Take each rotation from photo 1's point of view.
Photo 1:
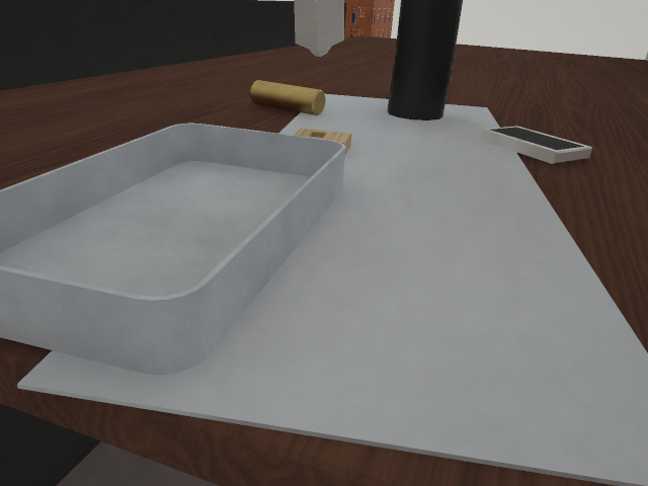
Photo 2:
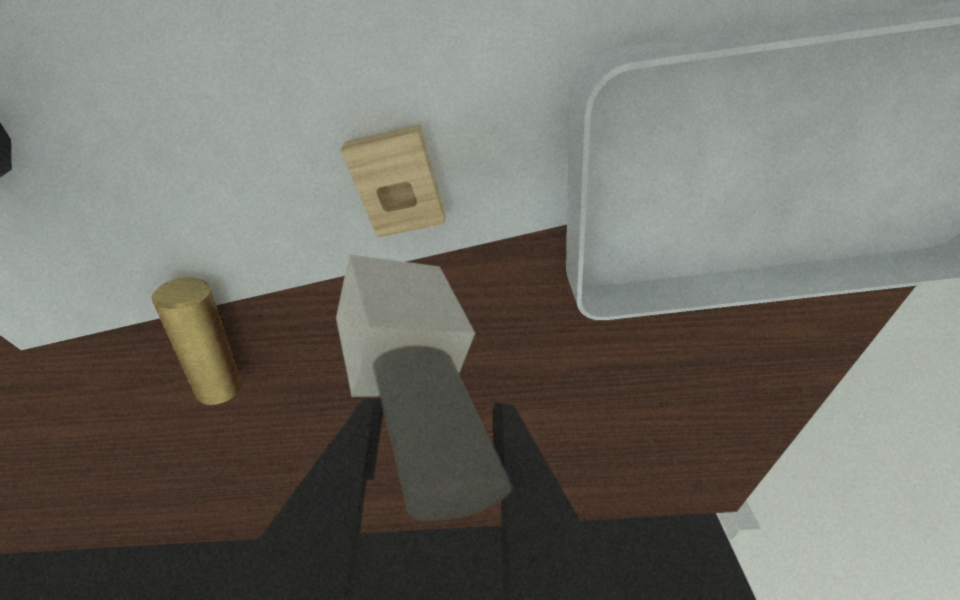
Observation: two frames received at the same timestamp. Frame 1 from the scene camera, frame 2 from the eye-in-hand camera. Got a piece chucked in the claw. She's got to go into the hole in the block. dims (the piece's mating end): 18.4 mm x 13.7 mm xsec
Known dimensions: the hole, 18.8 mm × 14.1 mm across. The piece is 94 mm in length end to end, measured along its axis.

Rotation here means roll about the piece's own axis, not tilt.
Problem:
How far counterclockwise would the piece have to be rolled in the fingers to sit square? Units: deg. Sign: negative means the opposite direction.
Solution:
14.5
